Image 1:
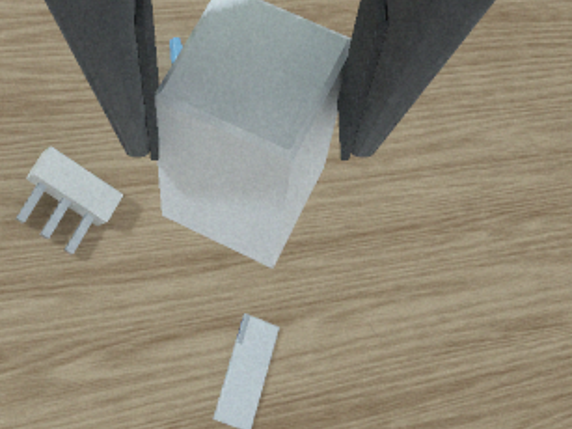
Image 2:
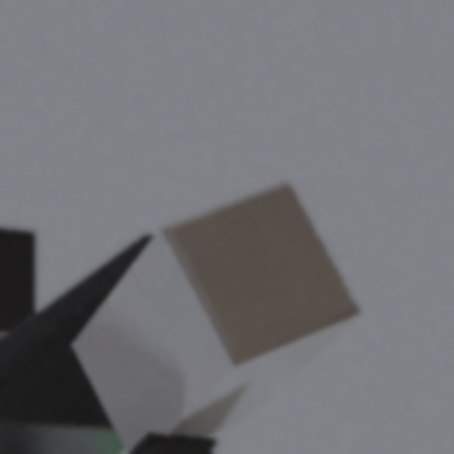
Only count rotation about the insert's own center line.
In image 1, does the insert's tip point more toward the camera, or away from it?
Away
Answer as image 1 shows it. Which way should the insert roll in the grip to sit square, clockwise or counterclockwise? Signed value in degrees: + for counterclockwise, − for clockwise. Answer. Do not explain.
27
